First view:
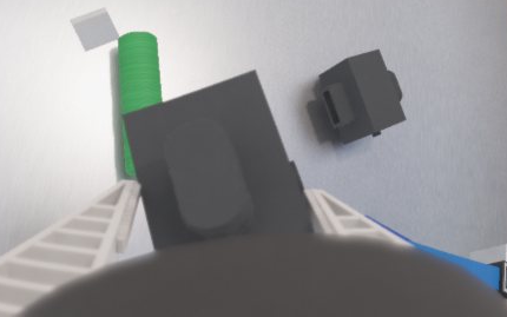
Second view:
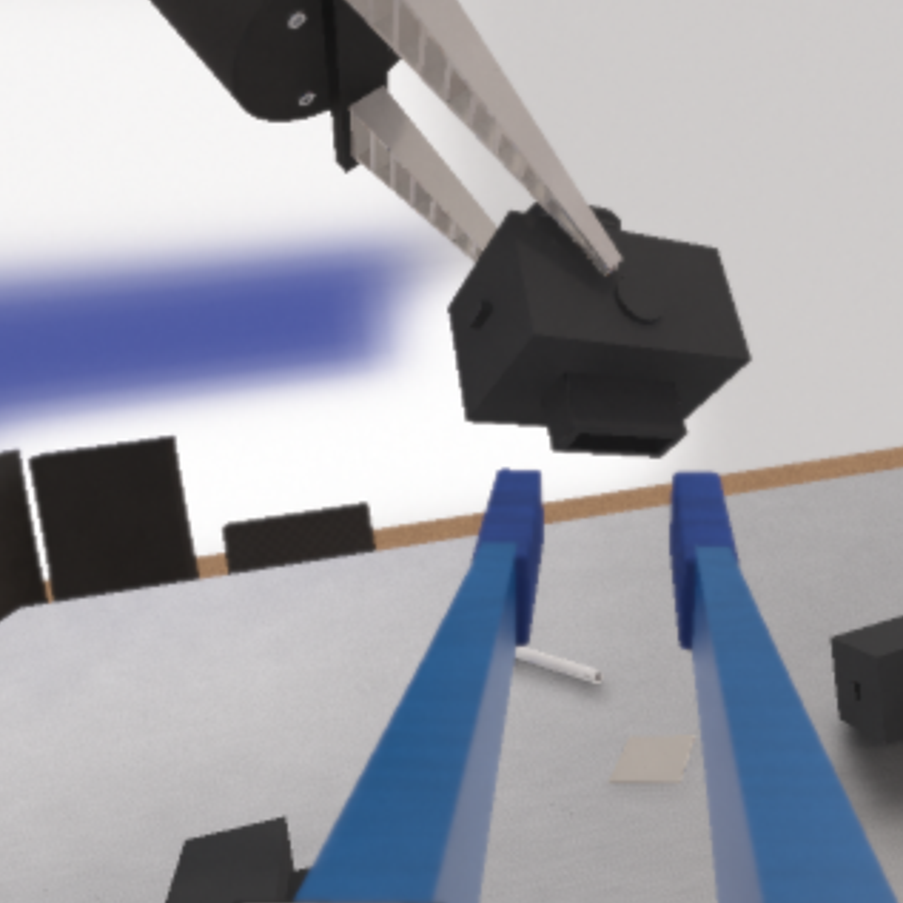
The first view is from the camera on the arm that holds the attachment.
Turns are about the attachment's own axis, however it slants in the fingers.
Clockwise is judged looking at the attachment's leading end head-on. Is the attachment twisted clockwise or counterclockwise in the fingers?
clockwise
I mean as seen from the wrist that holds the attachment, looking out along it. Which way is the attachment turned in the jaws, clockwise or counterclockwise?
counterclockwise
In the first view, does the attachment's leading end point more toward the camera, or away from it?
away
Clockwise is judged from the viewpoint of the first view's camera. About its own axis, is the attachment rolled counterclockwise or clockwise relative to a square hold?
counterclockwise
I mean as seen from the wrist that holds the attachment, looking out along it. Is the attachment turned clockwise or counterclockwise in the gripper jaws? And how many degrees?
19 degrees counterclockwise
